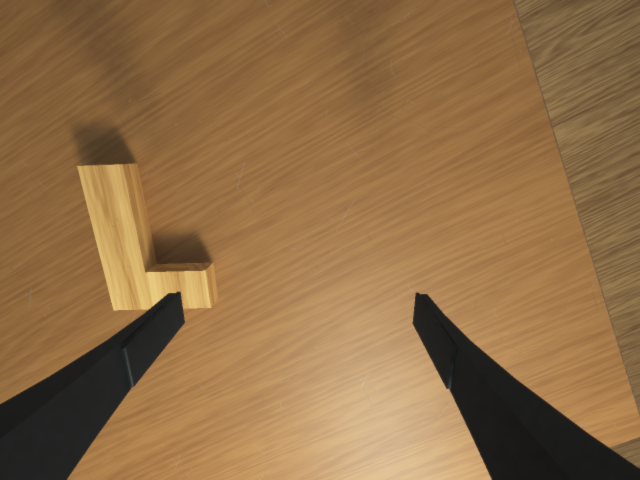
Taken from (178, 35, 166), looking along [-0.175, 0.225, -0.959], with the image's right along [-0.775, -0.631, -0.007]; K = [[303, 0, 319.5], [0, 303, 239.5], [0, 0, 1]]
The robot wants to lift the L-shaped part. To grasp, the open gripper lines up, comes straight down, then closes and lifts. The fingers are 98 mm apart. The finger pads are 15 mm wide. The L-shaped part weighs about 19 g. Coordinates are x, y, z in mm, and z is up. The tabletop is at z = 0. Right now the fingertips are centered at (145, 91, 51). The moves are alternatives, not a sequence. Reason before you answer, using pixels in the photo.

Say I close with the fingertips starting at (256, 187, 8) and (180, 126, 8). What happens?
Open fingertips: (46, 277) and (218, 277)
Their height above the table: 8 mm
Way in: clear.
The fingers overlap it by 5 mm from their tips.
Width at the pads: 56 mm
Once gripped, the pads press on it head-on.
Weight: about 19 g
Center of mass: (142, 253), 17 mm horizontally from the middle of where it's gripped
The pads can hold that.
Answer: It's held firmly, and lifts cleanly.

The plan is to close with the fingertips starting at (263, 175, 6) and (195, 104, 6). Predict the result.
Open fingertips: (46, 251) and (217, 231)
Their height above the table: 6 mm
Way in: clear.
The fingers overlap it by 6 mm from their tips.
Width at the pads: 23 mm
Once gripped, the pads press on it head-on.
Weight: about 19 g
Center of mass: (142, 253), 10 mm horizontally from the middle of where it's gripped
The pads can hold that.
Answer: It's held firmly, and lifts cleanly.

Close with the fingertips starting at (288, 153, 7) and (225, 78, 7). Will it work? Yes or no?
Open fingertips: (18, 193) and (196, 158)
Their height above the table: 7 mm
Way in: clear.
The fingers overlap it by 6 mm from their tips.
Width at the pads: 23 mm
Once gripped, the pads press on it head-on.
Weight: about 19 g
Center of mass: (142, 253), 44 mm horizontally from the middle of where it's gripped
The pads can hold that.
Answer: Yes
